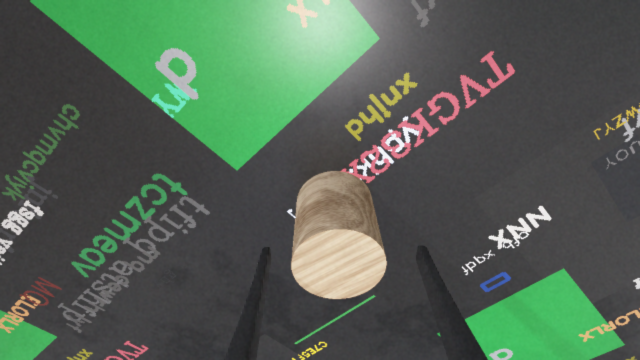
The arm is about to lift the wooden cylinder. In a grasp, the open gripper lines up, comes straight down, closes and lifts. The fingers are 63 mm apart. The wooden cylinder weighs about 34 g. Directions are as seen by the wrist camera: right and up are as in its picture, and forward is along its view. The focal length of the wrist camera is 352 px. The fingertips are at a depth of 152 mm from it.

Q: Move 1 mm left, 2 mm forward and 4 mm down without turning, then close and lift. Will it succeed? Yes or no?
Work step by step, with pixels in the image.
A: Open fingertips: [269, 261] and [413, 259]
Their height above the table: 40 mm
Way in: clear.
The fingers overlap it by 6 mm from their tips.
Width at the pads: 39 mm
Once gripped, the pads press on it head-on.
Weight: about 34 g
Center of mass: [336, 231], 2 mm horizontally from the middle of where it's gripped
The pads can hold that.
Answer: Yes

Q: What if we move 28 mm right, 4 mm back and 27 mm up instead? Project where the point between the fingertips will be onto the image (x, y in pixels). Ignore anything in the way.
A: [412, 191]

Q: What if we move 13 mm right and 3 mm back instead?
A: [375, 254]
